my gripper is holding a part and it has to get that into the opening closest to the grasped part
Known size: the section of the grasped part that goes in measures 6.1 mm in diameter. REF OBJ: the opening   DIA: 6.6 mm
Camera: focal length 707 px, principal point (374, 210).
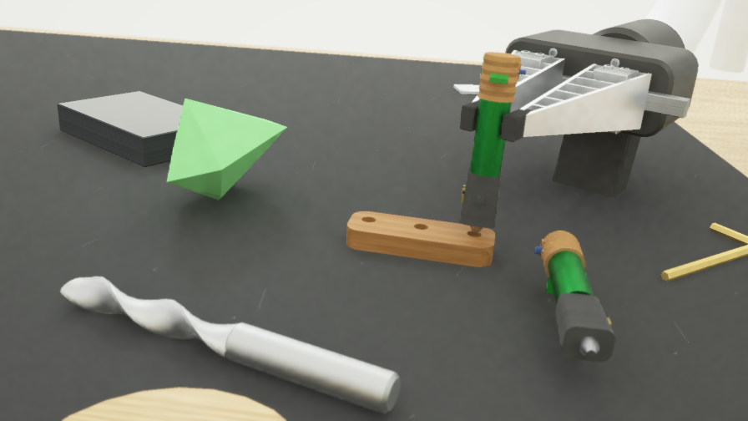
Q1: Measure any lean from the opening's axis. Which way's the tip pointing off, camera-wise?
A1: Toward the camera.
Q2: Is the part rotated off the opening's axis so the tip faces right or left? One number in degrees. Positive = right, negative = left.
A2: -1
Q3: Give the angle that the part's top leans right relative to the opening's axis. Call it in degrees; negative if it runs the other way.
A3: 1
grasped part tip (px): (475, 232)
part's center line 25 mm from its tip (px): (483, 180)
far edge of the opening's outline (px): (474, 231)
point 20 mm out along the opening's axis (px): (479, 193)
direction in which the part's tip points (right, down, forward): [-0.09, 0.93, 0.34]
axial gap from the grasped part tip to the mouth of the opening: 1.1 mm
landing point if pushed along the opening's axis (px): (475, 235)
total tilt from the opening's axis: 3°
